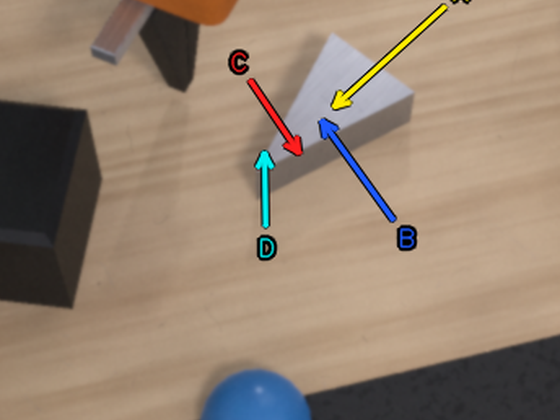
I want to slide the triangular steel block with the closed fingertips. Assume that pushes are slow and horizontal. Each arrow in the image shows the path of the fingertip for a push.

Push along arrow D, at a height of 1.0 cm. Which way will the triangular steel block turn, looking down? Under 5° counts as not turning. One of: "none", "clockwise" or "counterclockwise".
clockwise

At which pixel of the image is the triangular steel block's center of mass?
(334, 112)

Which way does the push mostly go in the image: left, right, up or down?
up

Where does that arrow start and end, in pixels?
From (265, 225) to (264, 153)
